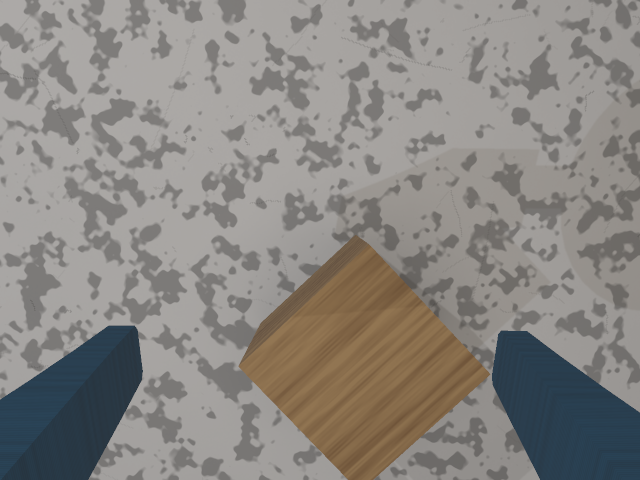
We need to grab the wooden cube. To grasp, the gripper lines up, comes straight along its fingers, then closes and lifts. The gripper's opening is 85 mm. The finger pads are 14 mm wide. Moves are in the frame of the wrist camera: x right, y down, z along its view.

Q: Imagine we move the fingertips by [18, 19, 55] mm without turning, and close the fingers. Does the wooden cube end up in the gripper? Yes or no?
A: No
